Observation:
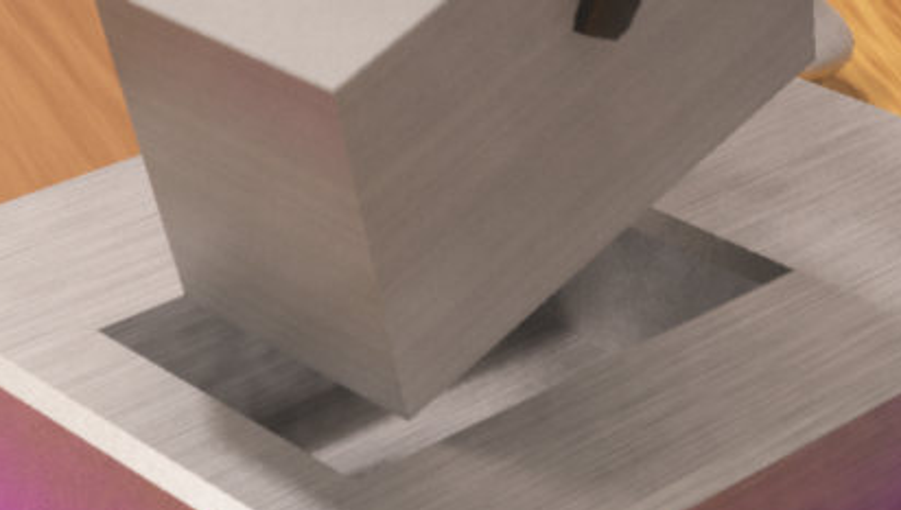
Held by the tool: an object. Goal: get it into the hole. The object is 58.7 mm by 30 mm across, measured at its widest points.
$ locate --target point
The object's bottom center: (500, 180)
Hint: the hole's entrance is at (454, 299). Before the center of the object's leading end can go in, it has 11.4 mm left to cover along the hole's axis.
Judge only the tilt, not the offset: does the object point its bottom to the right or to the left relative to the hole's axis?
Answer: right

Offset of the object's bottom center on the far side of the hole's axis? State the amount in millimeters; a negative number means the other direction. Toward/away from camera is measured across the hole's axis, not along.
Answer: 3.9

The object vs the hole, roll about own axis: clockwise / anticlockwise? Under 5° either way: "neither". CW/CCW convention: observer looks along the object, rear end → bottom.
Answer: neither

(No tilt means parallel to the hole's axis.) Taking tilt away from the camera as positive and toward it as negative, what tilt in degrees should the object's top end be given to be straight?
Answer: +16°

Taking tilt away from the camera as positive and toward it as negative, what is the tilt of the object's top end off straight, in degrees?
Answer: -16°

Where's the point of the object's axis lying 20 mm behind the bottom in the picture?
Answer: (472, 16)

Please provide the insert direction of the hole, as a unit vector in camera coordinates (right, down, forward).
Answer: [-0.01, 0.84, 0.55]

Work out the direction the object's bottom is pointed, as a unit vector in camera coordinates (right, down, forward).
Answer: [0.25, 0.66, 0.71]

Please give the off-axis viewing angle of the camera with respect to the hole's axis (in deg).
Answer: 62°

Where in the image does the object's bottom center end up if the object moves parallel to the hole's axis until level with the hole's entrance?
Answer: (488, 284)

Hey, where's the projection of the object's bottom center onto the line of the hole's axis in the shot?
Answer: (465, 194)

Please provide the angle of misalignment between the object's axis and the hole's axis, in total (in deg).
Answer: 21°
